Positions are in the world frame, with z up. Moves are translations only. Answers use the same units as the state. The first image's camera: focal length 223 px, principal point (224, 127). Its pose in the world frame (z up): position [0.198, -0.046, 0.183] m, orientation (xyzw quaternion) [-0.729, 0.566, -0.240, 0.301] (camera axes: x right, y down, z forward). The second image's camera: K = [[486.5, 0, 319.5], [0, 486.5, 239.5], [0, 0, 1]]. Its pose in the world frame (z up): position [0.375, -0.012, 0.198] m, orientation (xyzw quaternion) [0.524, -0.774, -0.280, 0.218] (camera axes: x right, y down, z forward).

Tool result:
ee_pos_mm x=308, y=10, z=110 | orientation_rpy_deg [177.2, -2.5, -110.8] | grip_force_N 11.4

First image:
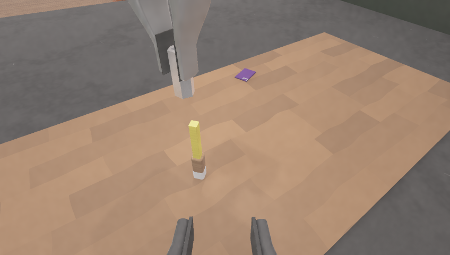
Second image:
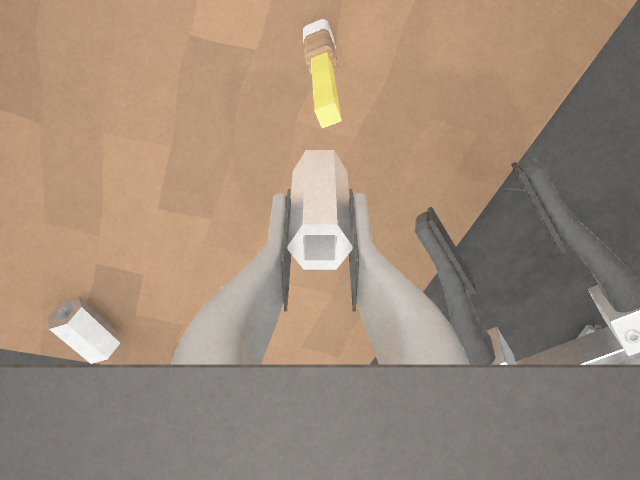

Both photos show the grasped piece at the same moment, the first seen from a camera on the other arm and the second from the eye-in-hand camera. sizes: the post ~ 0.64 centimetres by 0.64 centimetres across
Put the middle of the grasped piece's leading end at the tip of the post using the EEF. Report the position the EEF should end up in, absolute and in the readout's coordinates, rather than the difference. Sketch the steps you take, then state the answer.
Now at x=308, y=10, z=110
Move by x=0, y=-4, z=-27
x: 308 + 0 = 308
y: 10 - 4 = 6
z: 110 - 27 = 83
Answer: x=308, y=6, z=83
